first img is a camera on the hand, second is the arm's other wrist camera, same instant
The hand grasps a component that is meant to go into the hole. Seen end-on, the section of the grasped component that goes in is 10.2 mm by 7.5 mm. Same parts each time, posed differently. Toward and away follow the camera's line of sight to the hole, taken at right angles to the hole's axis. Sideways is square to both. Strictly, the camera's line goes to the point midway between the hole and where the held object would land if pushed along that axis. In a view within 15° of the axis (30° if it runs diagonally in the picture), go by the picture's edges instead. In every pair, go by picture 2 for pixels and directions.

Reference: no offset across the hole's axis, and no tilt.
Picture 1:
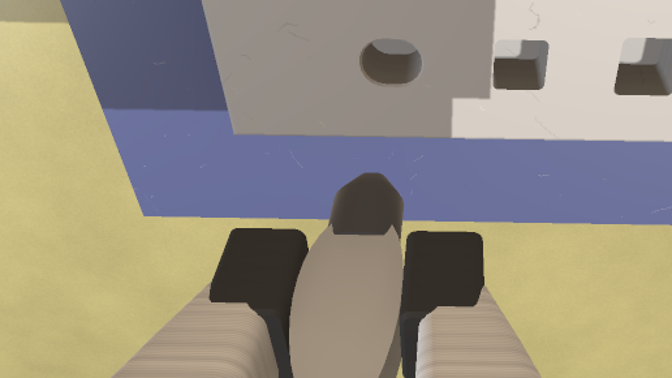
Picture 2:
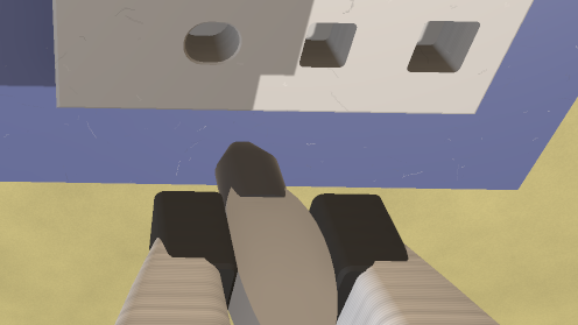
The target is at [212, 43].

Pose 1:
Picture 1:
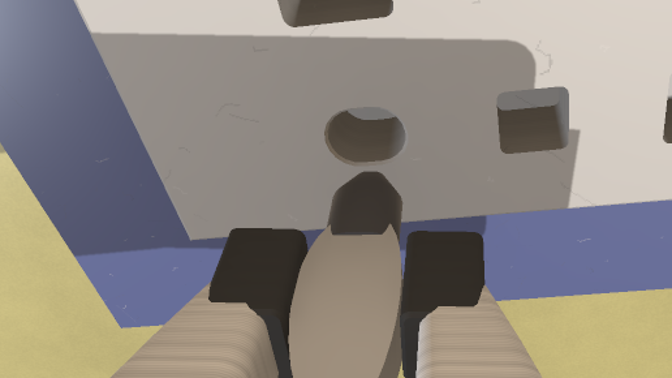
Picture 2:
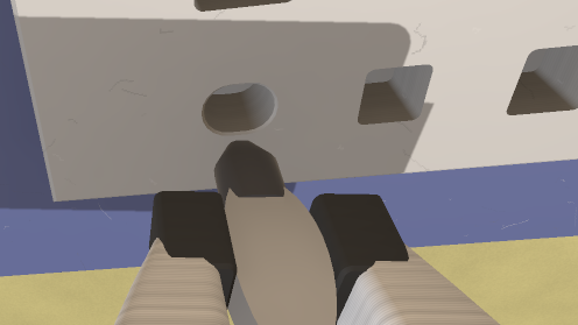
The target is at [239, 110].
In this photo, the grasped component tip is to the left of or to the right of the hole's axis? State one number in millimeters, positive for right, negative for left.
-1.7
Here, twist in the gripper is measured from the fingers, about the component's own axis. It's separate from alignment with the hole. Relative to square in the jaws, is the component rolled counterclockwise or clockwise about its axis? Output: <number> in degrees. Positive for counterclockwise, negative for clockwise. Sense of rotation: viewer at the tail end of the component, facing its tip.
2
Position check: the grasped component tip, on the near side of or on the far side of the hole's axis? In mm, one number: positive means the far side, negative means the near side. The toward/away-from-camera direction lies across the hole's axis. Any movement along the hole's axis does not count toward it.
5.5
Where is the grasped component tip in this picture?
[239, 148]
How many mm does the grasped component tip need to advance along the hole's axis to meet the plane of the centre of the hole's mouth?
2.8 mm

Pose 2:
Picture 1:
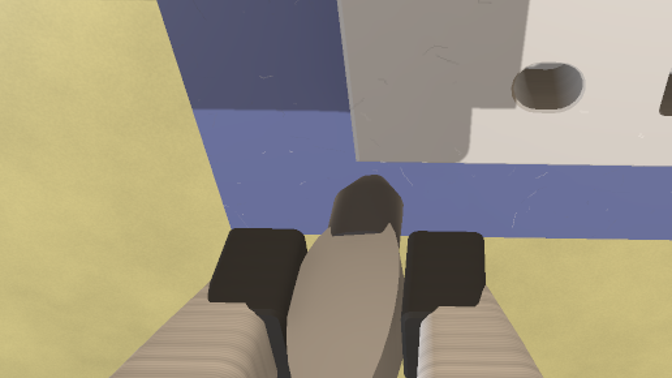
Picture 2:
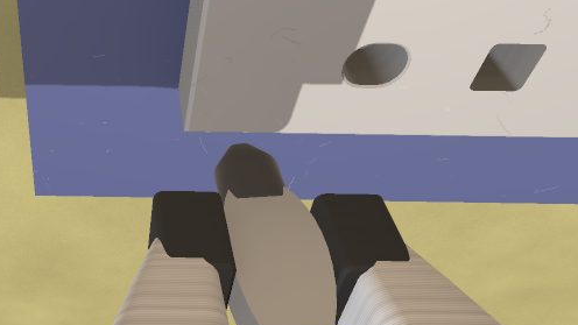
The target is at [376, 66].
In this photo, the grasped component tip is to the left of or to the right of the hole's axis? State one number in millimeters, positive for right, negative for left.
-26.0
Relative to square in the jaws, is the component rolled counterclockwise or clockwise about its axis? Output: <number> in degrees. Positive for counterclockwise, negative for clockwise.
6
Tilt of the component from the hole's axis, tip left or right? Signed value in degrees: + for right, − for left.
-3
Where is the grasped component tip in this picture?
[240, 151]
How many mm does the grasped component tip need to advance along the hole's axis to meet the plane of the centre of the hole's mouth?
21.3 mm
